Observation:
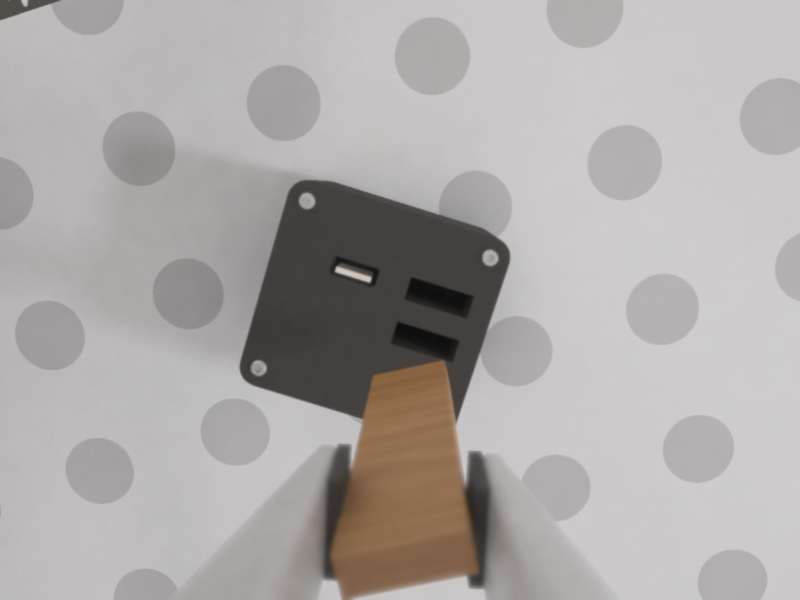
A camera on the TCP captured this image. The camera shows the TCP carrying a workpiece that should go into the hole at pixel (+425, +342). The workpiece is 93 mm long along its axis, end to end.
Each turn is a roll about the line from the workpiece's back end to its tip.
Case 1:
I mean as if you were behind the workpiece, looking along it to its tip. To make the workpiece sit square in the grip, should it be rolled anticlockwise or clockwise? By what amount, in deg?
15° clockwise
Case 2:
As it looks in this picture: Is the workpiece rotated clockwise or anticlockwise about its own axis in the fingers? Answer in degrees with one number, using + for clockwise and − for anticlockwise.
-15
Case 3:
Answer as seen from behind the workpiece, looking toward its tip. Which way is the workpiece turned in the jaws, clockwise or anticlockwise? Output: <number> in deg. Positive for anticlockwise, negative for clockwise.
+15
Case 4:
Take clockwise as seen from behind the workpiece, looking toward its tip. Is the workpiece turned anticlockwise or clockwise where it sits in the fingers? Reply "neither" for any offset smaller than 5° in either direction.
anticlockwise
